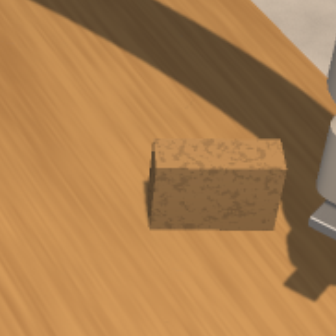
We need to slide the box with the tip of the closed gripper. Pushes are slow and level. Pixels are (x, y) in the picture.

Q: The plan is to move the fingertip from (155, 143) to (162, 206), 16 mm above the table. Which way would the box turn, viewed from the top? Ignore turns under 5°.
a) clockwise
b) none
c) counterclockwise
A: c
